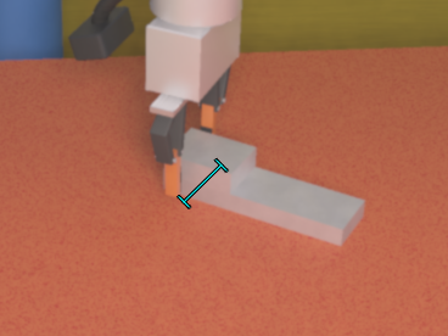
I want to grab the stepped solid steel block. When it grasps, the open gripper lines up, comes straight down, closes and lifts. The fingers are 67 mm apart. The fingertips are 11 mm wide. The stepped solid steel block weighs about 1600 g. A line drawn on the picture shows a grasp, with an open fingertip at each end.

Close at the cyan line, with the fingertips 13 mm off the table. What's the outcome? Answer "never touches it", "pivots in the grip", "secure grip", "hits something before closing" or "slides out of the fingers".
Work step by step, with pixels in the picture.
Open fingertips: (183, 201) and (221, 165)
Way in: a finger hits the stepped solid steel block at (217, 141).
Answer: hits something before closing
